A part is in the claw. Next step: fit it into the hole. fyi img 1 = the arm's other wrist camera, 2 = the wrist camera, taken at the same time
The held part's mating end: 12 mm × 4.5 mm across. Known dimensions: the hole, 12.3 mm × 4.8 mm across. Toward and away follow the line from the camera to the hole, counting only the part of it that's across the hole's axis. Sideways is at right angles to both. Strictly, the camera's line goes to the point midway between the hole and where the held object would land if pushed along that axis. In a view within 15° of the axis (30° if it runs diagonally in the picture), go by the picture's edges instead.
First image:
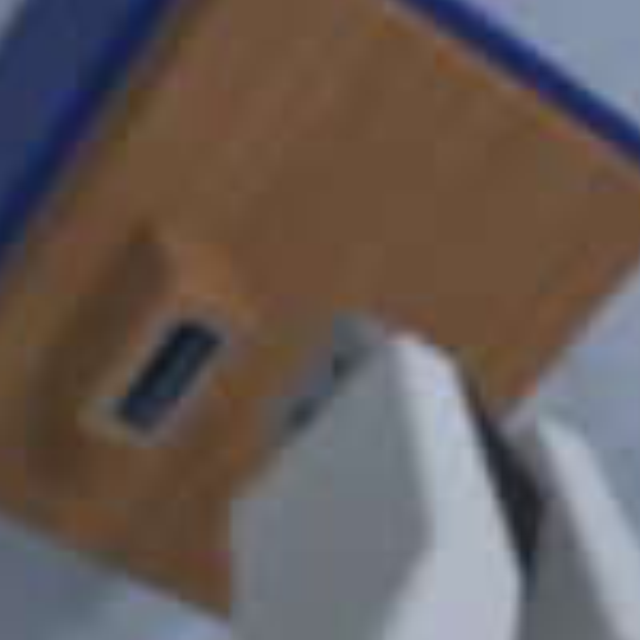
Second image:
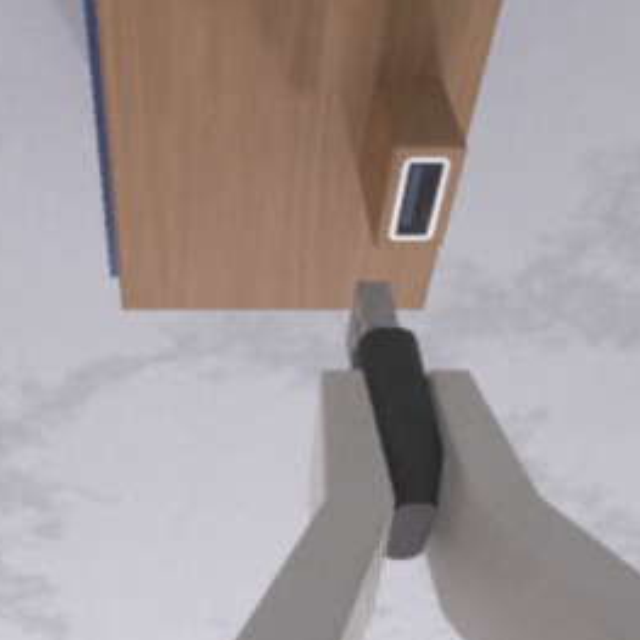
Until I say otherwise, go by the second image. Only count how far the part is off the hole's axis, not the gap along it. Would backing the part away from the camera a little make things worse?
Yes
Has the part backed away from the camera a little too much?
Yes
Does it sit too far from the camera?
Yes.
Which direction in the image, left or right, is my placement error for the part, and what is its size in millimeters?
Left, 10 mm
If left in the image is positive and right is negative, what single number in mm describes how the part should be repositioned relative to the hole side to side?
-10 mm
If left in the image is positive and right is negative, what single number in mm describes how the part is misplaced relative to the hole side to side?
+10 mm
